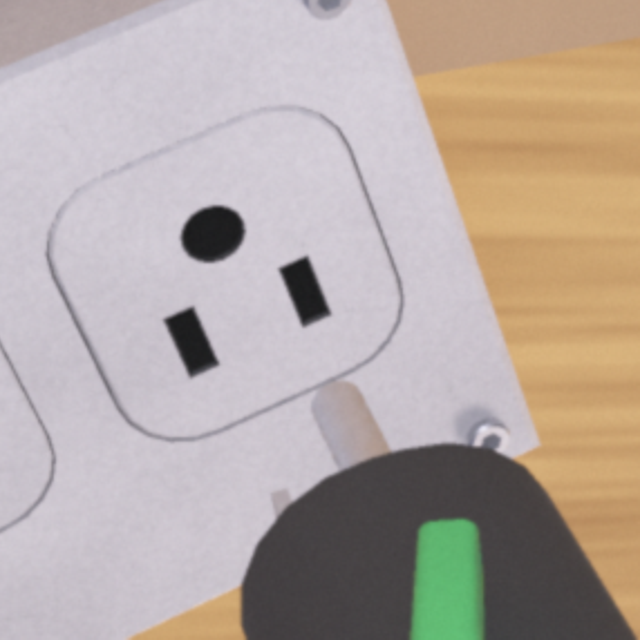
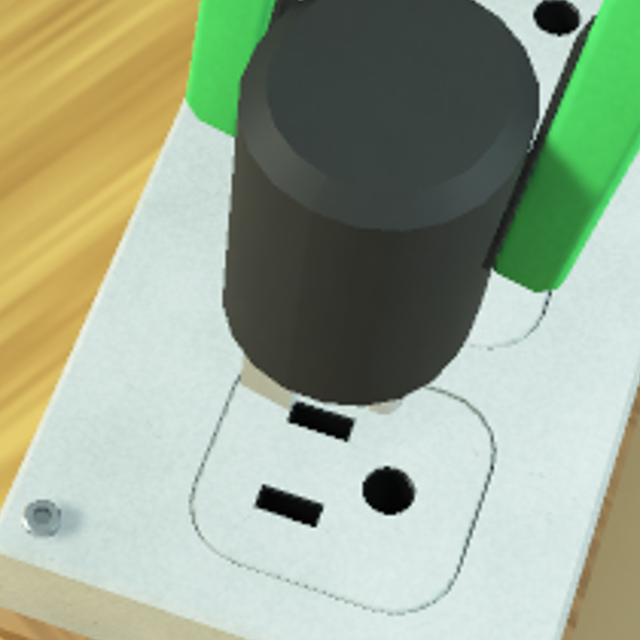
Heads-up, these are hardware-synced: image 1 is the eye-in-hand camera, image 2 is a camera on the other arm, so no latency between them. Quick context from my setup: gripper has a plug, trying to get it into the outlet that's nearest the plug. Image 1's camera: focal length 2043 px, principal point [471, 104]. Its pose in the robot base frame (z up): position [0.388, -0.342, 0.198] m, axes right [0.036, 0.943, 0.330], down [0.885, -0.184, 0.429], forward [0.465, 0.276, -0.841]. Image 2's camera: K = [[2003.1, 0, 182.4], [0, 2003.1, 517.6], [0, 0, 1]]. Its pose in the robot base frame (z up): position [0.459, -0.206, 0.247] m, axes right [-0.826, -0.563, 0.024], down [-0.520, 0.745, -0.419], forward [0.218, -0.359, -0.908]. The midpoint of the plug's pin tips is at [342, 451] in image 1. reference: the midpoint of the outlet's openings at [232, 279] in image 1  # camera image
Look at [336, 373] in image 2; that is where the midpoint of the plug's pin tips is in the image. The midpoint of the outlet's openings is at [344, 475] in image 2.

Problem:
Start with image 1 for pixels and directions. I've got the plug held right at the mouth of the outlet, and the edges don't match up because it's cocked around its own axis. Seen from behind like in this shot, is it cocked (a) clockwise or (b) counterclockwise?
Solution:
a
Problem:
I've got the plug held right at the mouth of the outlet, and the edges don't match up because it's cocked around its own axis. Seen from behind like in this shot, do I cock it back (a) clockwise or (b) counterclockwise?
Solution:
b
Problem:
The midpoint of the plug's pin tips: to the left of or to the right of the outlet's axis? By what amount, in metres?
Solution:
Right, 0.0024 m
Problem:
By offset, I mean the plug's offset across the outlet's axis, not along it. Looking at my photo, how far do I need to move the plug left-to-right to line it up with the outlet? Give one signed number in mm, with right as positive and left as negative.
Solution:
-2.4 mm
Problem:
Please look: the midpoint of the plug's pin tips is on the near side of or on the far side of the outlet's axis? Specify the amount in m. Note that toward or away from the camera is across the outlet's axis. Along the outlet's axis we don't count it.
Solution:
Far side, 0.0032 m
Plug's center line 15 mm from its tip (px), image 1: [391, 552]
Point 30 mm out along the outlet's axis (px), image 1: [310, 446]
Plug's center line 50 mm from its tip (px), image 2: [388, 100]
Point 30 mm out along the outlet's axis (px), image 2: [370, 357]
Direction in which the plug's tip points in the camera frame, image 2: [-0.02, 0.42, 0.91]
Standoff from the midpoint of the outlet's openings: 0.0288 m
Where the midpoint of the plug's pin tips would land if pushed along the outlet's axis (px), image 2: [314, 484]
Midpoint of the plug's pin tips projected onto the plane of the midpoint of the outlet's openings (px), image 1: [264, 292]
